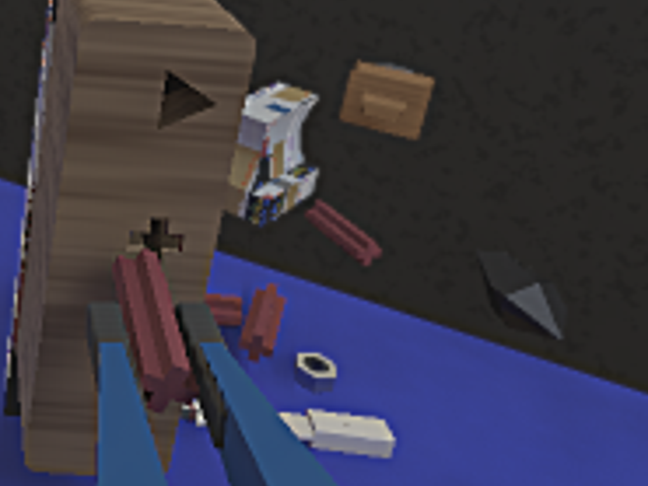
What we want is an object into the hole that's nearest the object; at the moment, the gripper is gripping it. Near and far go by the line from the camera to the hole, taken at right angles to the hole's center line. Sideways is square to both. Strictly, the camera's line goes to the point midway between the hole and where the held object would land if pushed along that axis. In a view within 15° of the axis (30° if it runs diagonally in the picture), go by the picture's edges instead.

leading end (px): (137, 269)
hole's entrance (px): (155, 242)
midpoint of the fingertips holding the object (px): (146, 317)
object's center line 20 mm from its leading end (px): (151, 327)
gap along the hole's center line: 3.3 mm
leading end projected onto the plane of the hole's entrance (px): (135, 261)
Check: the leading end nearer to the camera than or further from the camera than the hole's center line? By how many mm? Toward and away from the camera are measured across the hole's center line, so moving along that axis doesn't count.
3.4 mm further
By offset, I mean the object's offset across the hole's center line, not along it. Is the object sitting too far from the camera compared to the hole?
Yes
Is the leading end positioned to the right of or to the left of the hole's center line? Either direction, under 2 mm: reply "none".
left
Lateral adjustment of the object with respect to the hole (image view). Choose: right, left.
Right
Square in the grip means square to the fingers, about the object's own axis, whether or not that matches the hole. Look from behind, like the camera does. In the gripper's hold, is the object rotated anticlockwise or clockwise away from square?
It's rotated clockwise by 23 degrees.
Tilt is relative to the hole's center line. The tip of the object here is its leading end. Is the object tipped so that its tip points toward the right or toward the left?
Its tip points toward the right.
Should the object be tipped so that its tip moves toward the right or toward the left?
Its tip should move toward the left.
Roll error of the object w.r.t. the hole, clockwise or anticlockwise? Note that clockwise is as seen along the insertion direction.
clockwise
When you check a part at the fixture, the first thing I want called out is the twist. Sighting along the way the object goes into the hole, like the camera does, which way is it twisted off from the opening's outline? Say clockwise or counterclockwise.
clockwise
